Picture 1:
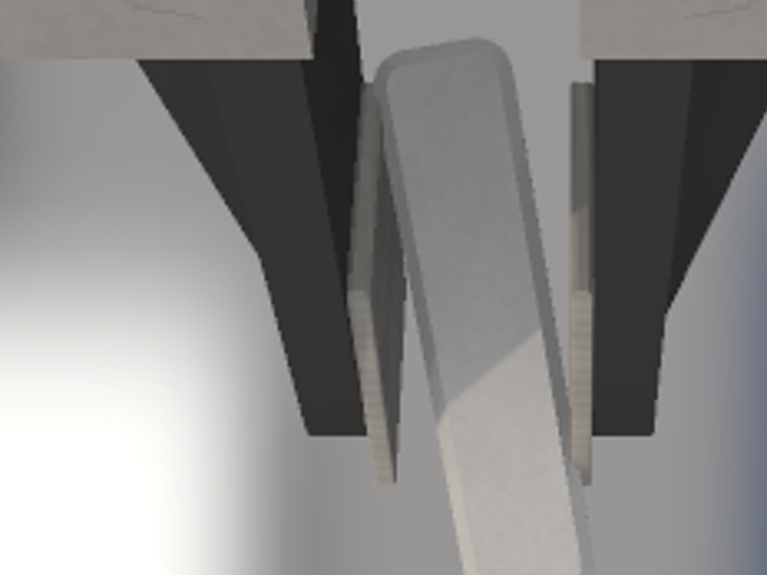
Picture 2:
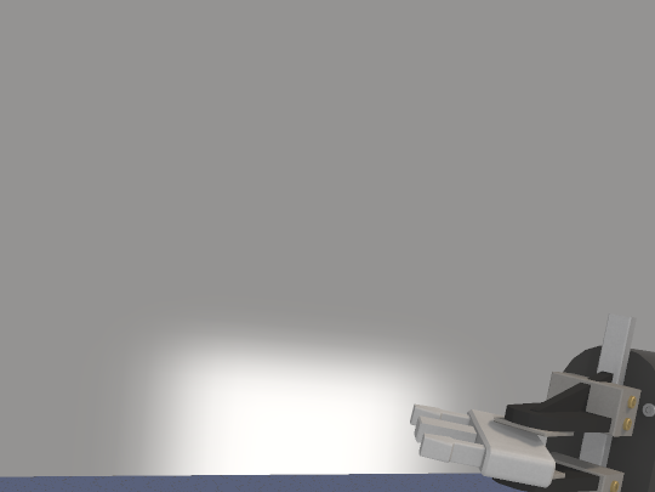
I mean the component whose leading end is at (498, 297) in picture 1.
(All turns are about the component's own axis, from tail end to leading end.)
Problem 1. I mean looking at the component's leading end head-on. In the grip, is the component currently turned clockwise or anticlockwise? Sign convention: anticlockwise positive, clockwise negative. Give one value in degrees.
-9.5
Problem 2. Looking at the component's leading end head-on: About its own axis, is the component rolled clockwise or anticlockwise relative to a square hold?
Clockwise
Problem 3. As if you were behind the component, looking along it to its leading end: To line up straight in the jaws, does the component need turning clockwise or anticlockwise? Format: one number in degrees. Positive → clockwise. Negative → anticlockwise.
9.5
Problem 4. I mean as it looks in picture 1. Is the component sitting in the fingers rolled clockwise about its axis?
No
